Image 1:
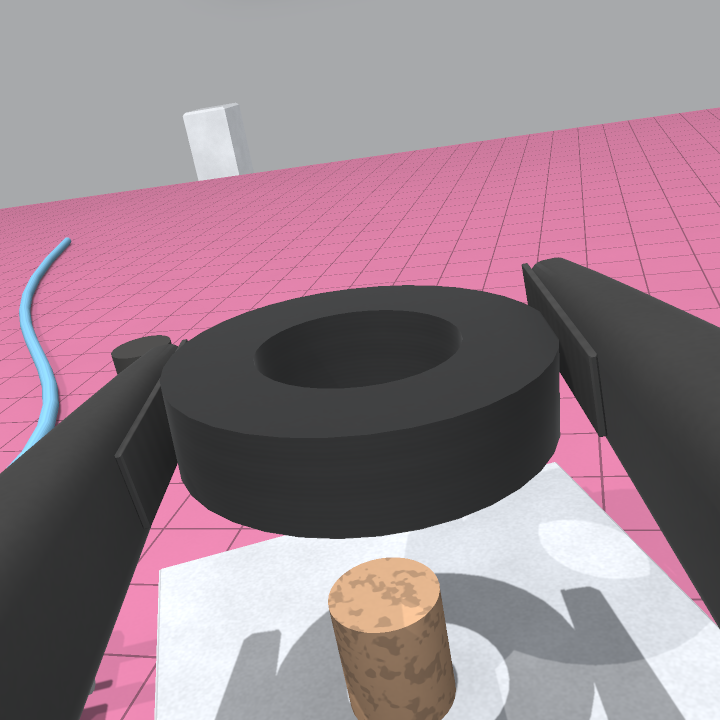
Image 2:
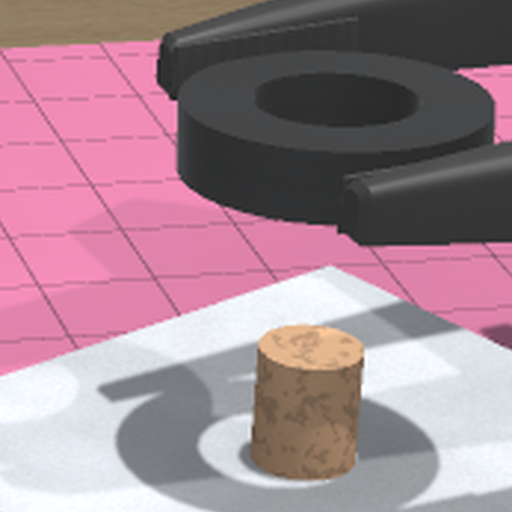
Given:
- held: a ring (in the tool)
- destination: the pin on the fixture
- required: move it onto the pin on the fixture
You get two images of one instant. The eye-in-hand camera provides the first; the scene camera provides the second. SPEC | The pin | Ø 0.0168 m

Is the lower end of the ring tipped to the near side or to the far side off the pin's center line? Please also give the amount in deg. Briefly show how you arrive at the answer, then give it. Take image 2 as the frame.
Lower end at (333, 171)
10 mm back along its center line: (335, 111)
If it were straight, that would be at (337, 112)
The difference has a component of 1.2 px to the far side
At about 2.37 px/mm, that's 1.2 / 2.37 = 0.5 mm
Its top leans asin(0.5 / 10) = 3° that way, so its lower end points to the near side
So: near side, 3 degrees
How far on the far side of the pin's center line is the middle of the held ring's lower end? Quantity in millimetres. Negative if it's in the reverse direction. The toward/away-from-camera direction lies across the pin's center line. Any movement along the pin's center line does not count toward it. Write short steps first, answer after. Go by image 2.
Image 2: lower end at (333, 171), pin at (311, 347)
Image 1: lower end at (367, 429), pin at (383, 592)
Let g be the gap along the axis, d the offset away from image 2's camera, and s the offset to the right in image 2
s ≈ 1.1 mm
In image 2 it looks 27.6 mm out along the axis: 0.91 g + 0.42 d = 27.6
In image 1 it looks 2.0 mm across the axis (right is positive): 0.77 d - 0.64 s = 2.0
Solving: g = 28.7 mm, d = 3.5 mm
So: 3.5
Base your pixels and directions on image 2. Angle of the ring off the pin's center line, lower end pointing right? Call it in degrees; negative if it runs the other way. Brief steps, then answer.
Lower end at (333, 171)
10 mm back along its center line: (335, 111)
If it were straight, that would be at (337, 112)
The difference has a component of 2.3 px left
At about 6.48 px/mm, that's 2.3 / 6.48 = 0.4 mm
Its top leans asin(0.4 / 10) = 2° that way, so its lower end points right
So: 2
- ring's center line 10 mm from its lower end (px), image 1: (358, 358)
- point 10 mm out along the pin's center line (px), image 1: (372, 537)
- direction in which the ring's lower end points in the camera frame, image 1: [0.11, 0.92, 0.37]
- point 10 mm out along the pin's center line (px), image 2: (316, 289)
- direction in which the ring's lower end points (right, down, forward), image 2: [0.00, 0.94, 0.34]
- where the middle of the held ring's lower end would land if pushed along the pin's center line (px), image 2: (319, 338)
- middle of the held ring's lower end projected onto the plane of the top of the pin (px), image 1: (399, 603)
